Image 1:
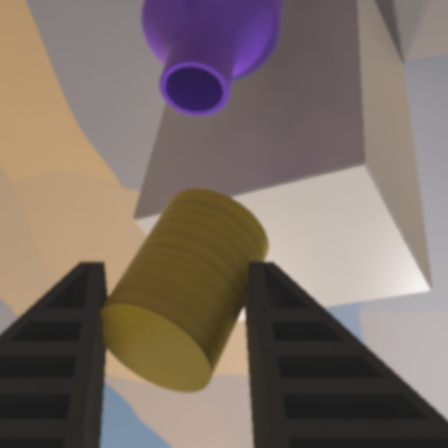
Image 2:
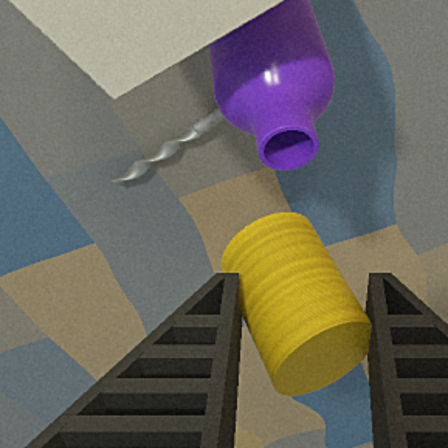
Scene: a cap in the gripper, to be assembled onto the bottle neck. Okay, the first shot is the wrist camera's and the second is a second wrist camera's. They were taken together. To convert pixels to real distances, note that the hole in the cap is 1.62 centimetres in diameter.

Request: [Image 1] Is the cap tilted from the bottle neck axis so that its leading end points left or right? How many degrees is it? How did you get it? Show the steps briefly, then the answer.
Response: Leading end at (217, 229)
20 mm back along its center line: (168, 319)
If it were straight, that would be at (201, 329)
The difference has a component of 34.1 px left
At about 6.39 px/mm, that's 34.1 / 6.39 = 5.3 mm
Its back end leans asin(5.3 / 20) = 15° that way, so its leading end points right
Answer: 15° right
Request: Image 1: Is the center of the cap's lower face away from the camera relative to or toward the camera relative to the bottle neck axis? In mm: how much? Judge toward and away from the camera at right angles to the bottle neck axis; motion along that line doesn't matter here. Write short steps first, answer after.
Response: Image 1: leading end at (217, 229), bottle neck at (193, 89)
Image 2: leading end at (267, 247), bottle neck at (289, 149)
Let g be the gap along the axis, d the offset away from image 1's camera, and s the offset to the right in image 1
s ≈ 9.7 mm
In image 1 it looks 23.2 mm out along the axis: 0.65 g + 0.76 d - 0.04 s = 23.2
In image 2 it looks 17.9 mm out along the axis: 0.7 g - 0.69 d - 0.19 s = 17.9
Solving: g = 31.9 mm, d = 3.8 mm
Answer: 3.8 mm away
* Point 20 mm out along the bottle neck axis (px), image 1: (177, 156)
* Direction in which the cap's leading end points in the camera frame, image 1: [0.43, -0.54, 0.72]
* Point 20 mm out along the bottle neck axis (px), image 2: (303, 211)
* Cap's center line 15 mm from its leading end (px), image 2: (299, 308)
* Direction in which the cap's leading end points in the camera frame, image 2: [-0.43, -0.58, 0.69]
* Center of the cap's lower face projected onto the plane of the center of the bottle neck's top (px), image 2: (250, 139)
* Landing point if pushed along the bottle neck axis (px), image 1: (236, 111)
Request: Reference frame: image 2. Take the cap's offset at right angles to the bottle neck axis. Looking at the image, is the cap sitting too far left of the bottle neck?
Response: Yes
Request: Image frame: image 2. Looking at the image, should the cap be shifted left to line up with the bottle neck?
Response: No
